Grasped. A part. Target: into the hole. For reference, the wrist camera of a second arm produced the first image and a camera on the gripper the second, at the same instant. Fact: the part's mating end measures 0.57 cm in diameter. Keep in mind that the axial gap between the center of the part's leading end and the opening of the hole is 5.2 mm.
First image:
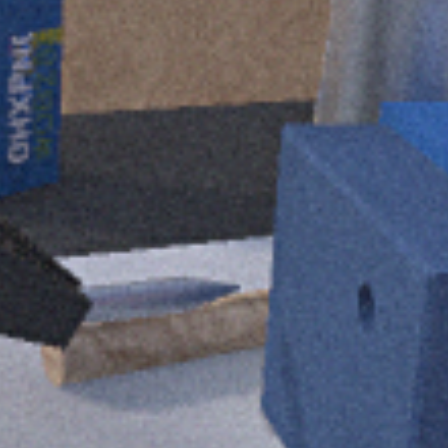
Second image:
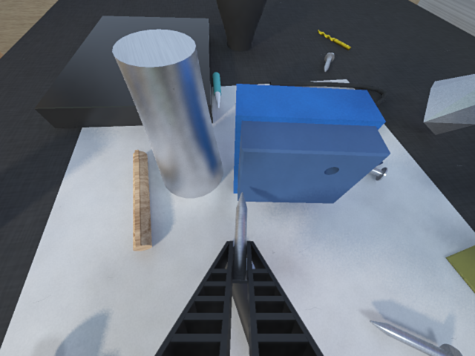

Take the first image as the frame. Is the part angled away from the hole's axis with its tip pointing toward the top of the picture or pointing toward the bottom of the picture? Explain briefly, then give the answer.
Tip at (239, 287)
20 mm back along its center line: (112, 302)
If it were straight, that would be at (112, 292)
The difference has a component of 9.6 px toward the bottom of the picture
At about 6.53 px/mm, that's 9.6 / 6.53 = 1.5 mm
Its back end leans asin(1.5 / 20) = 4° that way, so its tip points toward the top of the picture
So: up
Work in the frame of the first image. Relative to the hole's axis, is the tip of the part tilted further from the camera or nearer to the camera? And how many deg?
4° nearer
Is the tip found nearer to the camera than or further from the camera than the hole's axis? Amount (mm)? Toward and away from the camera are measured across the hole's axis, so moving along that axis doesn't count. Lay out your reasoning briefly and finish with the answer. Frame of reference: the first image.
The first image: tip at (239, 287), hole at (365, 307)
The second image: tip at (242, 192), hole at (331, 171)
Let g be the gap along the axis, d the offset away from the first image's camera, and s the offset downward in the first image
s ≈ -3.6 mm
In the first image it looks 19.5 mm out along the axis: 0.94 g + 0.34 d = 19.5
In the second image it looks -41.4 mm across the axis (right is positive): -0.98 d - 0.19 s = -41.4
Solving: g = 5.2 mm, d = 42.9 mm
So: 42.9 mm further
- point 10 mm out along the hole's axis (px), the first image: (292, 311)
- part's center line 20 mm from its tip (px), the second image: (240, 232)
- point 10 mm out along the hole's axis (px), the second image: (337, 189)
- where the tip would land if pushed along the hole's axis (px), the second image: (242, 183)
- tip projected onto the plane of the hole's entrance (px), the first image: (271, 286)
